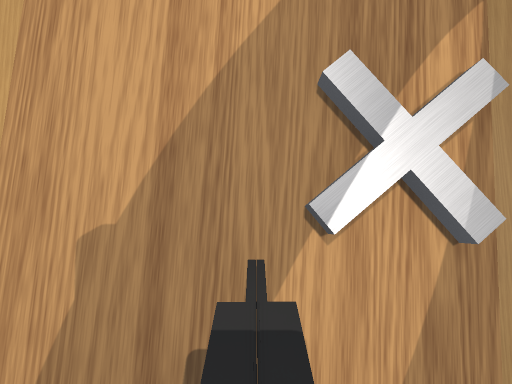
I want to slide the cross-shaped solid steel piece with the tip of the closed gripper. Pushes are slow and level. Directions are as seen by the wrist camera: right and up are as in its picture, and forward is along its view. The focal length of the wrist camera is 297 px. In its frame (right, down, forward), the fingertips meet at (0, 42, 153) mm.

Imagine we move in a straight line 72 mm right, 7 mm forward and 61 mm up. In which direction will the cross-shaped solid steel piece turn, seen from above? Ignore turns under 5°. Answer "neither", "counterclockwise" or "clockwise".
neither

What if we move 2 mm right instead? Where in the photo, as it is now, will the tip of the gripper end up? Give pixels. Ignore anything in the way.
(260, 272)

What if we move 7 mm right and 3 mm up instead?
(270, 267)
